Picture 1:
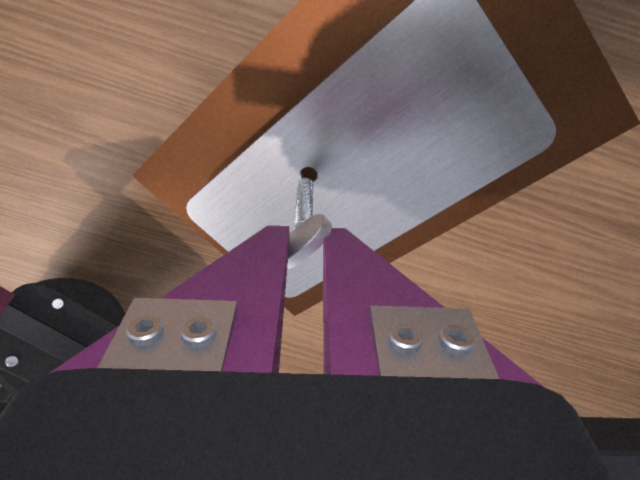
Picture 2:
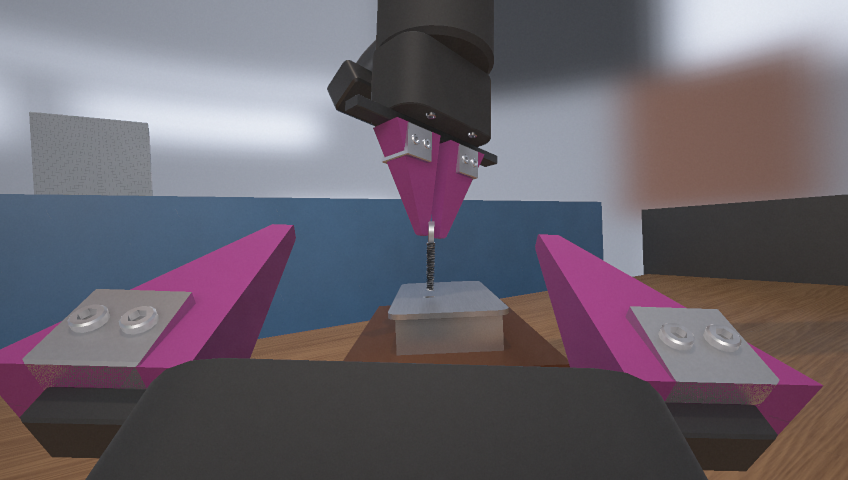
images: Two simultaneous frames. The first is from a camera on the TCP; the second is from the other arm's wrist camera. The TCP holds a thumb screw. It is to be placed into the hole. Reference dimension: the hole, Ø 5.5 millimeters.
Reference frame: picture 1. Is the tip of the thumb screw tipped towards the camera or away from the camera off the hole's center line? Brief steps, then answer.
Tip at x=305, y=184
30 mm back along its center line: x=302, y=237
If it were straight, that would be at x=284, y=242
The difference has a component of 9.4 px towards the camera
At about 3.09 px/mm, that's 9.4 / 3.09 = 3.0 mm
Its back end leans asin(3.0 / 30) = 6° that way, so its tip points away from the camera
Answer: Away

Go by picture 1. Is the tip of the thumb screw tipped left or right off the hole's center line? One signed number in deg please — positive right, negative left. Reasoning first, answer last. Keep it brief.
Tip at x=305, y=184
30 mm back along its center line: x=302, y=237
If it were straight, that would be at x=284, y=242
The difference has a component of 15.4 px right
At about 3.95 px/mm, that's 15.4 / 3.95 = 3.9 mm
Its back end leans asin(3.9 / 30) = 7° that way, so its tip points left
Answer: -7

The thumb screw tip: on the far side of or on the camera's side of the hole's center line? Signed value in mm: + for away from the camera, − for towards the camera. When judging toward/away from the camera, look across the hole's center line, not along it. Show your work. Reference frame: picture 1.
Picture 1: tip at x=305, y=184, hole at x=308, y=175
Picture 2: tip at x=430, y=290, hole at x=429, y=296
Let g be the gap along the axis, d the offset away from picture 1's camera, and s the offset to the right in picture 1
s ≈ 0.0 mm
In picture 1 it looks 3.0 mm out along the axis: 0.5 g + 0.87 d = 3.0
In picture 2 it looks 3.3 mm out along the axis: 0.99 g - 0.13 d + 0.07 s = 3.3
Solving: g = 3.5 mm, d = 1.4 mm
Answer: 1.4

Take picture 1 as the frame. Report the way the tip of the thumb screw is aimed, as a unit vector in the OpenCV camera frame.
[-0.01, -0.55, 0.84]

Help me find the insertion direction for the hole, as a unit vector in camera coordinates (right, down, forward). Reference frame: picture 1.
[0.15, -0.59, 0.79]

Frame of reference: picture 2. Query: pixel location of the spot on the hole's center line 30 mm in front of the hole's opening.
x=426, y=241

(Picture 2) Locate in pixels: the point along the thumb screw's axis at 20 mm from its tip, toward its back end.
x=430, y=253

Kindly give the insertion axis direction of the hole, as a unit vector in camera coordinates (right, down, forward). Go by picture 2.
[0.04, 1.00, 0.02]

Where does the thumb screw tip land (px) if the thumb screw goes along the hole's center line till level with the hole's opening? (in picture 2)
x=430, y=297

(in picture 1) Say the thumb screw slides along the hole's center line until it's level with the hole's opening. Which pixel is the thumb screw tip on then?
x=307, y=179

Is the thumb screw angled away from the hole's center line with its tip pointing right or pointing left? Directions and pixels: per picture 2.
Left

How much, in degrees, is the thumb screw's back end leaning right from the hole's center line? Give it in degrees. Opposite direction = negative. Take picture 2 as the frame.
4
